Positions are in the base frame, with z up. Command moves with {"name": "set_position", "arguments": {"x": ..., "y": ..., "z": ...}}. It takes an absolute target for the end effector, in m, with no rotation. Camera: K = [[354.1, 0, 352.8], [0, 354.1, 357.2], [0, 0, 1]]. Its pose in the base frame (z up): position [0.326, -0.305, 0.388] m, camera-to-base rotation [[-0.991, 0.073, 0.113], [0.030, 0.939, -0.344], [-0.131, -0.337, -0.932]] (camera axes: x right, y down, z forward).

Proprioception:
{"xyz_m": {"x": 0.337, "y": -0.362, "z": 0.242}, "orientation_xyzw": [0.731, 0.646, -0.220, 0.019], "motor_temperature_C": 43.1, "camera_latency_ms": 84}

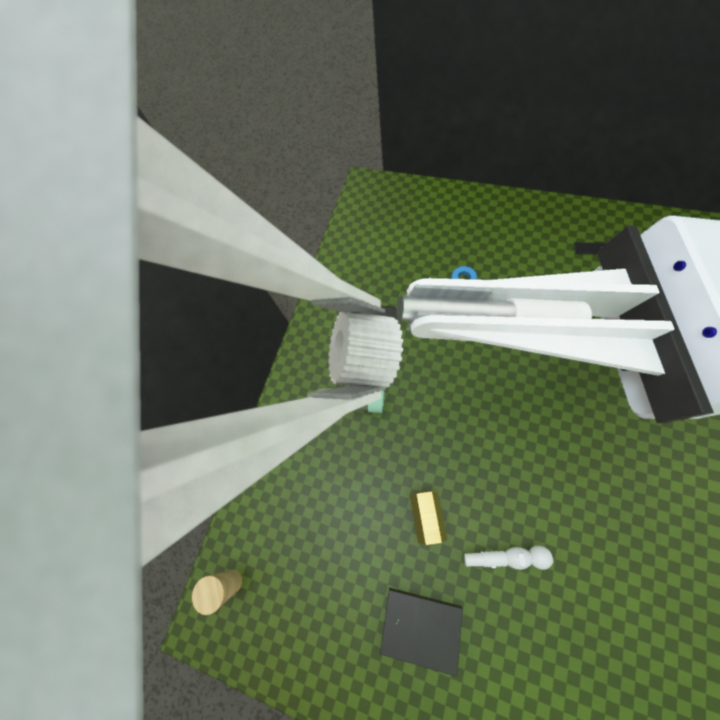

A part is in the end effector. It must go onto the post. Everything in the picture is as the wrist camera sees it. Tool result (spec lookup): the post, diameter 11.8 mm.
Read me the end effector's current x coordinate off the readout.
0.337
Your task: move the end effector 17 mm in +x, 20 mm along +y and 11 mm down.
{"name": "set_position", "arguments": {"x": 0.354, "y": -0.342, "z": 0.231}}
